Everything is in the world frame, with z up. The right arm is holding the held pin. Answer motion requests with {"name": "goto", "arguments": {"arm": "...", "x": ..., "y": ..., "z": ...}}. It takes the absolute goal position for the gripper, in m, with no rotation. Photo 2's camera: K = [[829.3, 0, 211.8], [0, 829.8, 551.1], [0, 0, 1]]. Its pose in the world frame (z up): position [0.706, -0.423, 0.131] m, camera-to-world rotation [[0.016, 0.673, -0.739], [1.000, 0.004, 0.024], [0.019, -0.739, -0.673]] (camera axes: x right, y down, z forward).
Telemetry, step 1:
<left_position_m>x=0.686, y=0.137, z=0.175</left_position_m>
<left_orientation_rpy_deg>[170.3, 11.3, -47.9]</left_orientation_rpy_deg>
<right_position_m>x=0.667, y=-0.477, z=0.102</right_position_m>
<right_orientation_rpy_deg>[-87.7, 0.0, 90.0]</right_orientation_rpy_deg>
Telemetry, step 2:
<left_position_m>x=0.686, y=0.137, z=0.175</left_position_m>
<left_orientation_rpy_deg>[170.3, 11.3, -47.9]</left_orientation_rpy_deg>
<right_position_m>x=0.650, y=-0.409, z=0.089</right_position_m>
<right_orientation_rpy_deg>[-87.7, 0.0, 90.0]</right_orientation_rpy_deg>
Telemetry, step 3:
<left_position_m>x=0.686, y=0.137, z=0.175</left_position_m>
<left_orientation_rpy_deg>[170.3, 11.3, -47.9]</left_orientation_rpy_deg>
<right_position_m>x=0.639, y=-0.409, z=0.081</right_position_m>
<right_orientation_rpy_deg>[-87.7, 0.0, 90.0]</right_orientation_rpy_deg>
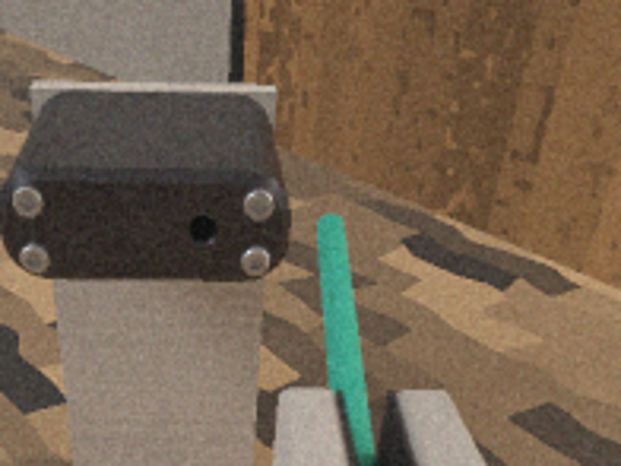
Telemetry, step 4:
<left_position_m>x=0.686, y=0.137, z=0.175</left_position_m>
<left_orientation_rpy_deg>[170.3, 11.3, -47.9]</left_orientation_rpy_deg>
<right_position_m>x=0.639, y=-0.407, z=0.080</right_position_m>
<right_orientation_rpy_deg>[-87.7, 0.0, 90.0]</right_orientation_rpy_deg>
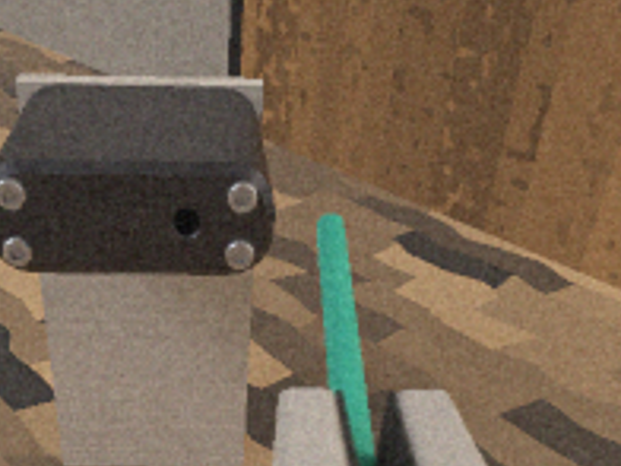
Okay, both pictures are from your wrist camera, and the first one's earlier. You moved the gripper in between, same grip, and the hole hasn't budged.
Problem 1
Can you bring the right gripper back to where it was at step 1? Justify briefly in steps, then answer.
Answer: Now at x=0.639, y=-0.407, z=0.080
Move by x=0.028, y=-0.070, z=0.022
x: 0.639 + 0.028 = 0.667
y: -0.407 - 0.070 = -0.477
z: 0.080 + 0.022 = 0.102
Answer: {"name": "goto", "arguments": {"arm": "right", "x": 0.667, "y": -0.477, "z": 0.102}}
